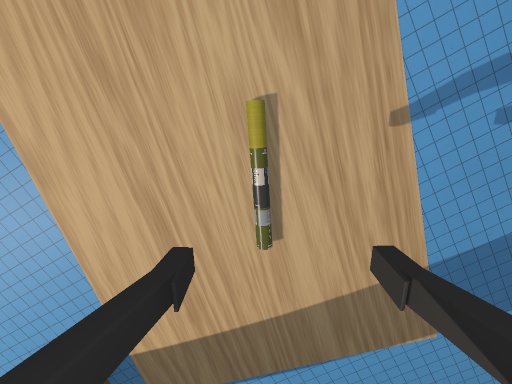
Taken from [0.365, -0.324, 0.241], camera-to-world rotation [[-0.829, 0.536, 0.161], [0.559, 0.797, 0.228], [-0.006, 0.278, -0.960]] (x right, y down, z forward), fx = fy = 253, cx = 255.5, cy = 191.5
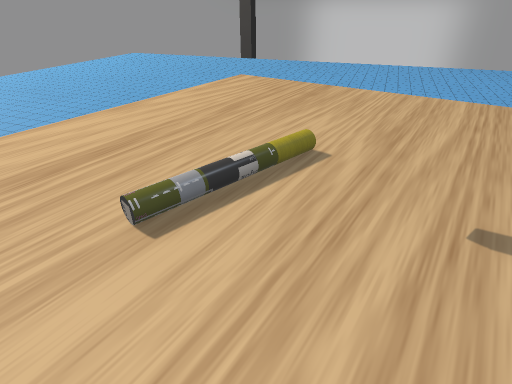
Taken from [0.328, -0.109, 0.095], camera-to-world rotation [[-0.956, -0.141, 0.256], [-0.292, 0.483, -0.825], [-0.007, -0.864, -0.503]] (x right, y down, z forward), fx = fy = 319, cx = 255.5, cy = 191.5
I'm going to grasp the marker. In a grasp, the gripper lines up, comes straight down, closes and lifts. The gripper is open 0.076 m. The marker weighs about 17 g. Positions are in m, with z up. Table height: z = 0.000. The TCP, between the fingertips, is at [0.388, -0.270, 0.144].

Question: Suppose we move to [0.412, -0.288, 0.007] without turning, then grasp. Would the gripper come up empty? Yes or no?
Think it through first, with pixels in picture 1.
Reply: Open fingertips: [196, 180] and [276, 179]
Their height above the table: 0.007 m
Way in: clear.
The fingers overlap it by 0.009 m from their tips.
Width at the pads: 0.015 m
Once gripped, the pads press on it head-on.
Weight: about 17 g
Center of mass: [260, 178], 0.001 m horizontally from the middle of where it's gripped
The pads can hold that.
Answer: No
